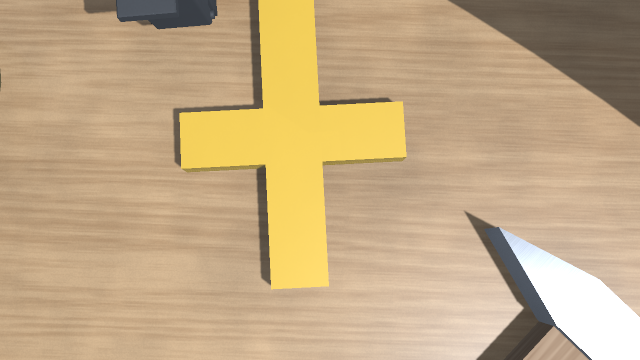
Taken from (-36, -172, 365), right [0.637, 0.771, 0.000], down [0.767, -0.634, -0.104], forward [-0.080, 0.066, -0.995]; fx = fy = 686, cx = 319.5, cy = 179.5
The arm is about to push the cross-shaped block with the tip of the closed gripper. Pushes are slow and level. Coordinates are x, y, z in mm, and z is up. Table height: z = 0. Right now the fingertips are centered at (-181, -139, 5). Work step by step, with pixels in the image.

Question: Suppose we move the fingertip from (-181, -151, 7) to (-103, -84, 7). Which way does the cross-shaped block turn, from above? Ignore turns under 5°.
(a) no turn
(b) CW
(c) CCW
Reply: Center of mass: (293, 137)
Path: (178, 16) to (365, 48)
Looking along the push, its line passes 54 mm left of the center of mass.
Pushing on the left turns it clockwise.
Answer: b
